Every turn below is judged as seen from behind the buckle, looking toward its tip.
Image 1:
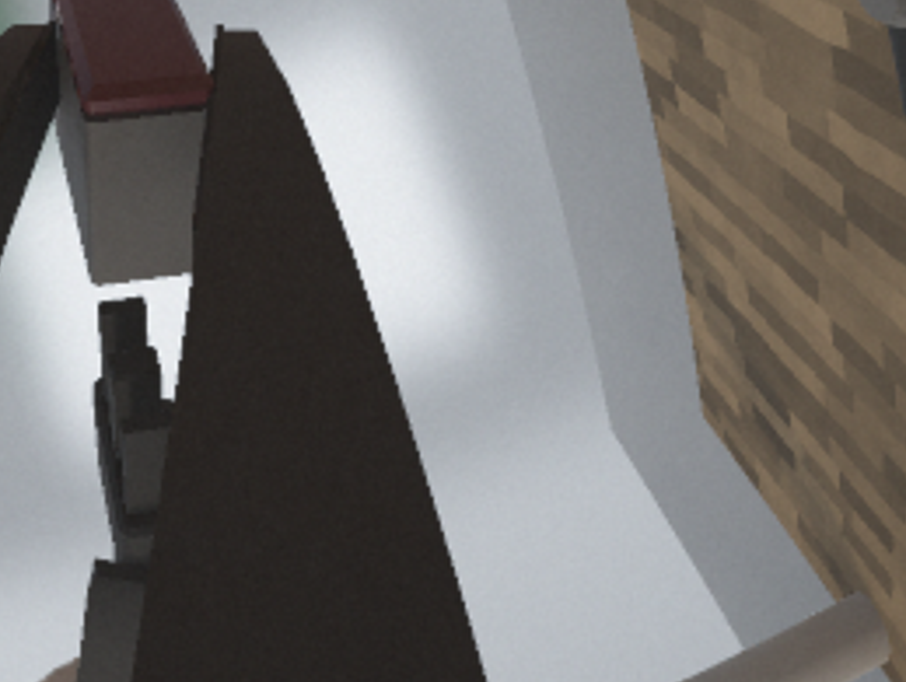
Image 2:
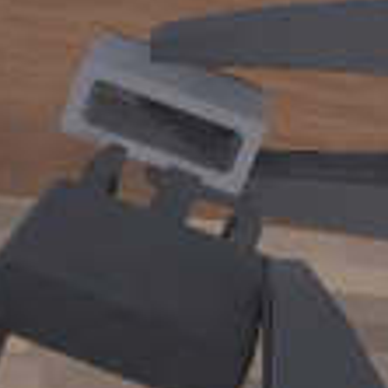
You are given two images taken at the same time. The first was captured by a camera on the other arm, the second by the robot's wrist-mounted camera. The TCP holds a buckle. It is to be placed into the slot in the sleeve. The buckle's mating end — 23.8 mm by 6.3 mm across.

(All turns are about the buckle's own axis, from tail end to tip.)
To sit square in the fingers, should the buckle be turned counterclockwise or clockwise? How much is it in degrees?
20 degrees counterclockwise
